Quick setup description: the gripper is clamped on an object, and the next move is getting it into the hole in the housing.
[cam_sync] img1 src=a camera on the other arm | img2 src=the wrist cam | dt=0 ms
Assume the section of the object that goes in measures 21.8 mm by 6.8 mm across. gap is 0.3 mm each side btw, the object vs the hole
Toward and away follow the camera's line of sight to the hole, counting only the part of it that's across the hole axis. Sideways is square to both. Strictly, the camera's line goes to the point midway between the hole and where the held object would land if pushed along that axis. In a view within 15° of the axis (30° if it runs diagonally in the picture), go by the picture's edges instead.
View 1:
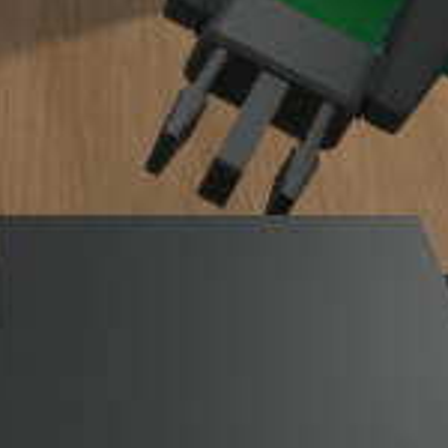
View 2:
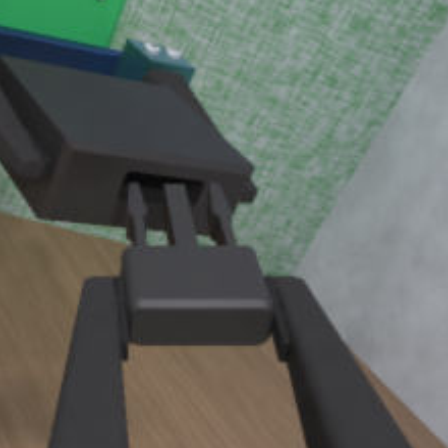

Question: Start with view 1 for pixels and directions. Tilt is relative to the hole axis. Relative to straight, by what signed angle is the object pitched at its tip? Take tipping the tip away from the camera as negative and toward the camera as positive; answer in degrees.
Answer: +8°
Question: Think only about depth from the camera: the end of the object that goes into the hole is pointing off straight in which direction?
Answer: Toward the camera
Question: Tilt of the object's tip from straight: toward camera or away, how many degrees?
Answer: Toward, 8°
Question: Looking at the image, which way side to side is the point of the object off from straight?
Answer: Left
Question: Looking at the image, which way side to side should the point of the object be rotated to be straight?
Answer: Right
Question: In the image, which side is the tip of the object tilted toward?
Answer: Left
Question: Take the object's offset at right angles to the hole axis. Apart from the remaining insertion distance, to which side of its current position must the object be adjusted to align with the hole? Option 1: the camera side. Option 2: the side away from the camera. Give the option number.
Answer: 2
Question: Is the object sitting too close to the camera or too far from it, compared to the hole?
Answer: Too close
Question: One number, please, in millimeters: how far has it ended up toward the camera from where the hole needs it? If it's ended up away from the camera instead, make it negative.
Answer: +2.8 mm
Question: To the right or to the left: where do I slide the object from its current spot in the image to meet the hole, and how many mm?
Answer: To the left, 6.0 mm
